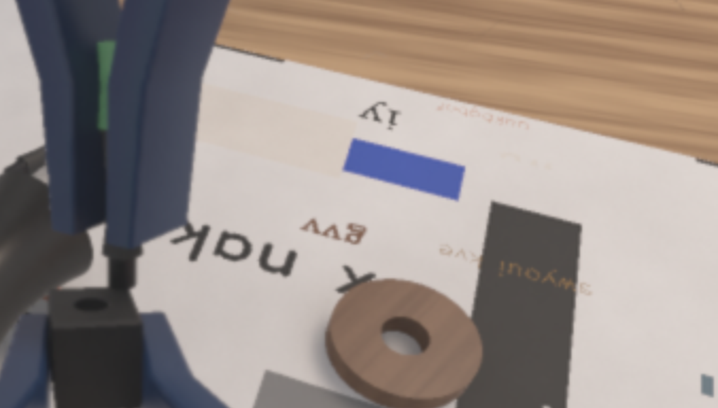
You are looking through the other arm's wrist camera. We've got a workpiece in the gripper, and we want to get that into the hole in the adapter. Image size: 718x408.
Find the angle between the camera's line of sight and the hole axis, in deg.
68°

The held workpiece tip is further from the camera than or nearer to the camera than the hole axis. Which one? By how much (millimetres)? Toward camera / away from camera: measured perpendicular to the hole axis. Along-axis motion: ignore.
Further, 8 mm

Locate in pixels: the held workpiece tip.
(122, 285)

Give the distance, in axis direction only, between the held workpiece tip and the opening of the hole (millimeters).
0 mm

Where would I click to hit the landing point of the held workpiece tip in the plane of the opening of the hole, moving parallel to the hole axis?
(122, 286)

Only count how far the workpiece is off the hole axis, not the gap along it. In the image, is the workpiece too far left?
No

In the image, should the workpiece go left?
Yes

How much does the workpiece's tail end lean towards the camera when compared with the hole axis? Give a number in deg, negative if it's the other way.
0

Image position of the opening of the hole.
(91, 304)

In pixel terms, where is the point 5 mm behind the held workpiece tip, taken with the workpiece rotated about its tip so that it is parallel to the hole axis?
(122, 257)
